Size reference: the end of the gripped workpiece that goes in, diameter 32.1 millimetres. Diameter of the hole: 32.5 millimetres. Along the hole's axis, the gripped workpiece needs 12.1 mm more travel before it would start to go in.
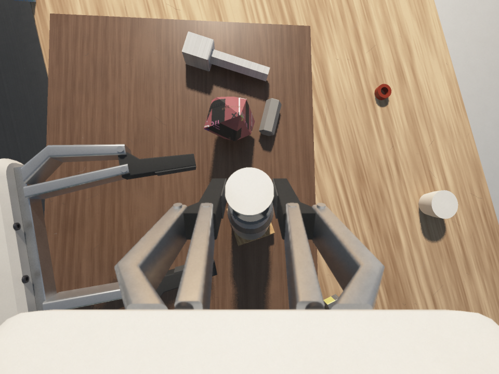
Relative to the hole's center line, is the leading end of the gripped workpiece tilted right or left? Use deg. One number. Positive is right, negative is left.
-0.7

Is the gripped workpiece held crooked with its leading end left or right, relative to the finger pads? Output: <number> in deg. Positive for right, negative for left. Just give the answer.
-0.7

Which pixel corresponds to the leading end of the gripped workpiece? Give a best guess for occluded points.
(249, 198)

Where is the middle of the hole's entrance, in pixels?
(250, 202)

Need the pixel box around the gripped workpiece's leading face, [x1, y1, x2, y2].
[231, 182, 266, 216]

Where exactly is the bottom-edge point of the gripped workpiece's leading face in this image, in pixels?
(249, 216)

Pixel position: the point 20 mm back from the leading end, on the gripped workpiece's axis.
(249, 191)

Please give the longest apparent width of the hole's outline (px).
39 px

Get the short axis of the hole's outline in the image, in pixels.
38 px

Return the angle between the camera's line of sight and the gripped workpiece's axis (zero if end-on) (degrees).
13.8 degrees

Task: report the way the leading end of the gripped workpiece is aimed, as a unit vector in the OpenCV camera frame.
[-0.01, 0.29, 0.96]

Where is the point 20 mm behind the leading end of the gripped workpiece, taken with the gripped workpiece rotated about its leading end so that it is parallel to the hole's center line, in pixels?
(249, 191)

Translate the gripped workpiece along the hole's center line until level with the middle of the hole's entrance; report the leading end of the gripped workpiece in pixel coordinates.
(249, 202)
